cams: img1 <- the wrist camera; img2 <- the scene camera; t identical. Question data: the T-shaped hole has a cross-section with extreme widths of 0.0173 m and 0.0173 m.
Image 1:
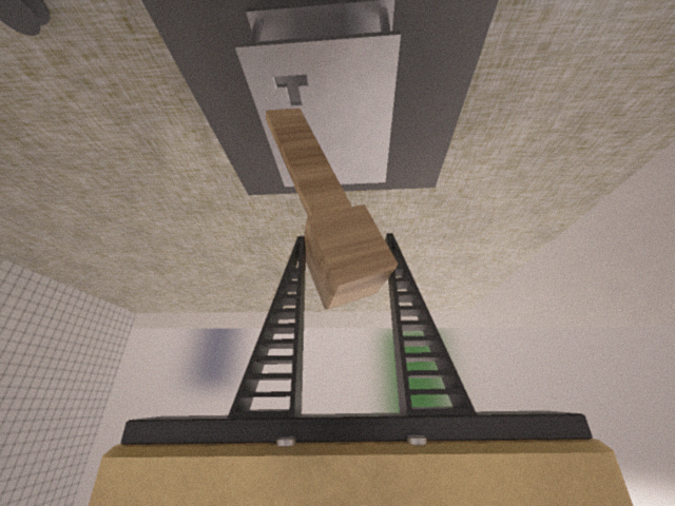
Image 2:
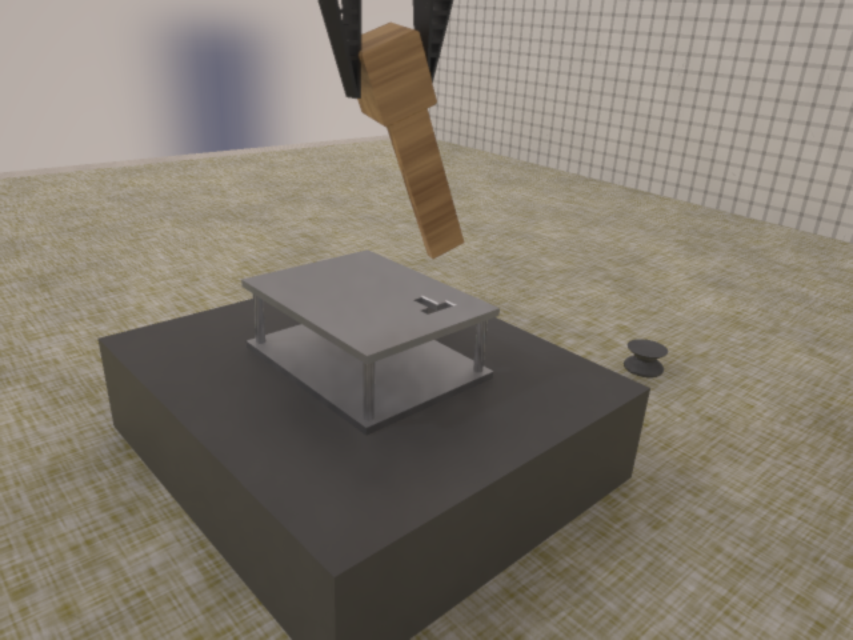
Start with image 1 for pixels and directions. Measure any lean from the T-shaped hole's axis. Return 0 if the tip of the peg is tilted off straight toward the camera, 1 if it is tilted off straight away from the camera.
1
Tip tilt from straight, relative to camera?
6.3° away from the camera.
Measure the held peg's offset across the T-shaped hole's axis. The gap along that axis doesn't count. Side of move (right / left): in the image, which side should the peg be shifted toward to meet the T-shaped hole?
Right
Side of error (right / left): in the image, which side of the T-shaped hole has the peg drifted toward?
Left
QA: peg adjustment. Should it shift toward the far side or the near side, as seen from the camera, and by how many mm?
Far side, 2.2 mm
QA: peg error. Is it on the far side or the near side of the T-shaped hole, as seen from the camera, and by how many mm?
Near side, 2.2 mm
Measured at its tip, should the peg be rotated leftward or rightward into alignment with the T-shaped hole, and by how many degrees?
Rightward, 21.8°
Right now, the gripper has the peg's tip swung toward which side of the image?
Left
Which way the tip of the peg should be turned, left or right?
It should be turned to the right.
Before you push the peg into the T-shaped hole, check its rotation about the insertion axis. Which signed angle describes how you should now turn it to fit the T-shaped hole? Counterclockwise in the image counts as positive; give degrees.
+16.0°
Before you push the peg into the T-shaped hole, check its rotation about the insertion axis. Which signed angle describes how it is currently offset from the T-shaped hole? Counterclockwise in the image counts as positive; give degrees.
-16.0°
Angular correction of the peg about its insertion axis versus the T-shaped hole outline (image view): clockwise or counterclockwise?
counterclockwise
